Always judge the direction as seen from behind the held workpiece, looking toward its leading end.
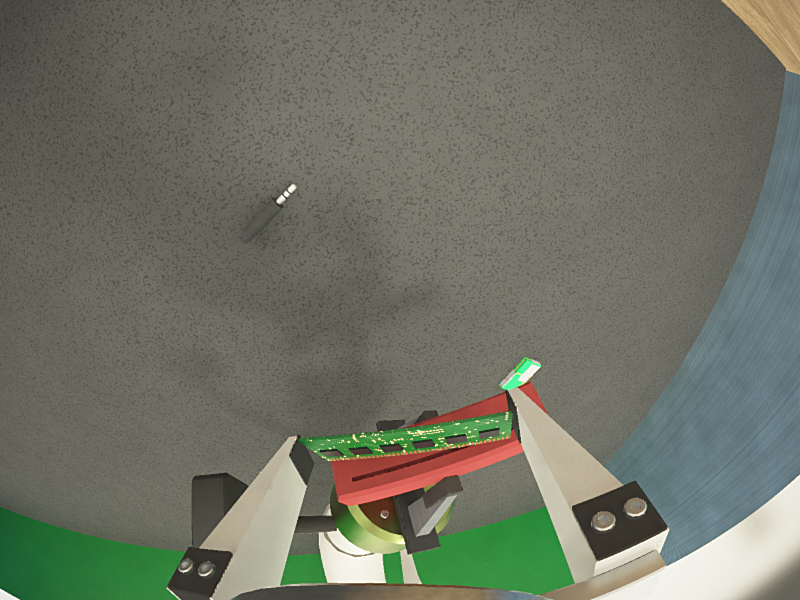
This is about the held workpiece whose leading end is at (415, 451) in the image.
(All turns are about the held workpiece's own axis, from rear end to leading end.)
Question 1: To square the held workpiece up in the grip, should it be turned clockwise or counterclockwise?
counterclockwise
